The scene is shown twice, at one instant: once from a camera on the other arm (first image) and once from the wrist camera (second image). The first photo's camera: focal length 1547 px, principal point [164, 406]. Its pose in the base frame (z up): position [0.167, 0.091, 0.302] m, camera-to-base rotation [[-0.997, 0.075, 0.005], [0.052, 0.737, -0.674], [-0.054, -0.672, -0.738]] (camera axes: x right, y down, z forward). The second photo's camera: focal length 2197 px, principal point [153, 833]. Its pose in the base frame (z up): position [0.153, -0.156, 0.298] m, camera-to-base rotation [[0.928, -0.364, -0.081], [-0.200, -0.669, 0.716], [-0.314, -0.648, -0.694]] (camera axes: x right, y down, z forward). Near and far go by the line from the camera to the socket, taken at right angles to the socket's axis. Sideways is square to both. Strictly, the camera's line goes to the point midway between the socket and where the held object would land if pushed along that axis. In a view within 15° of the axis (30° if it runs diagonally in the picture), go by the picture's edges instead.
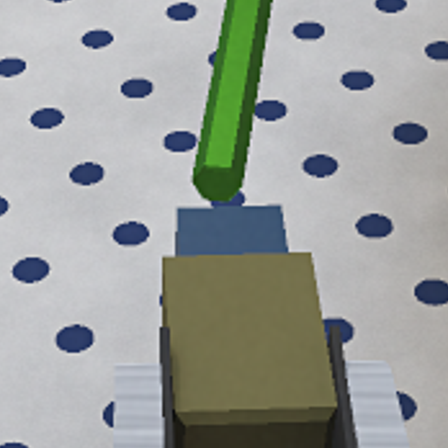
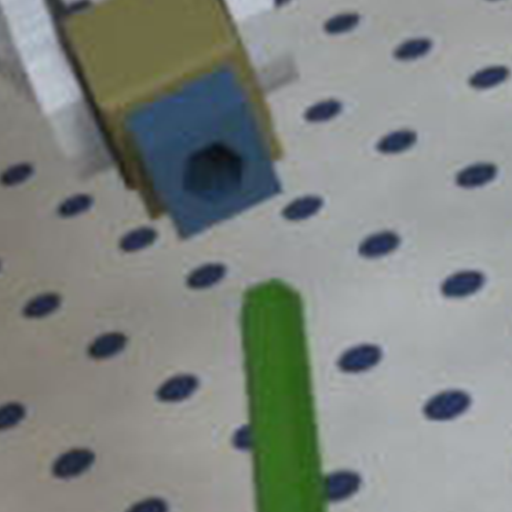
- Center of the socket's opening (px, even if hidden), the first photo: [226, 242]
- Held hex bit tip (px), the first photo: [216, 186]
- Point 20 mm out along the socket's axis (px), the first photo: [209, 96]
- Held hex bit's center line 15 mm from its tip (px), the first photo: [234, 86]
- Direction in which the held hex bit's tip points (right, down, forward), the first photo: [-0.14, 0.74, -0.66]
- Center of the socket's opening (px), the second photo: [213, 173]
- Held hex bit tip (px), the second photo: [270, 303]
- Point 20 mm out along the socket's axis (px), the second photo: [276, 303]
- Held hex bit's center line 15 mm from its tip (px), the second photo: [282, 427]
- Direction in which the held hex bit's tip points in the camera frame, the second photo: [-0.02, -0.72, 0.69]
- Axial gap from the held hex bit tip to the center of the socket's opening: 13 mm
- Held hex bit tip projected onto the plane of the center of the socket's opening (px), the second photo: [231, 223]
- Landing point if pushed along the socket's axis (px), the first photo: [227, 280]
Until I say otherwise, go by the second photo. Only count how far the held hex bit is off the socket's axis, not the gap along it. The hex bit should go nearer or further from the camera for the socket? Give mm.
Nearer, 4 mm.
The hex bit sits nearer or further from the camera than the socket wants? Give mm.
Further, 4 mm.
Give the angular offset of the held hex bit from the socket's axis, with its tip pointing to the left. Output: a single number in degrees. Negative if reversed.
-10.9
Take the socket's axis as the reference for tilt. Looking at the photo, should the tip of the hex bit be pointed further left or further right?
It should be pointed further left.
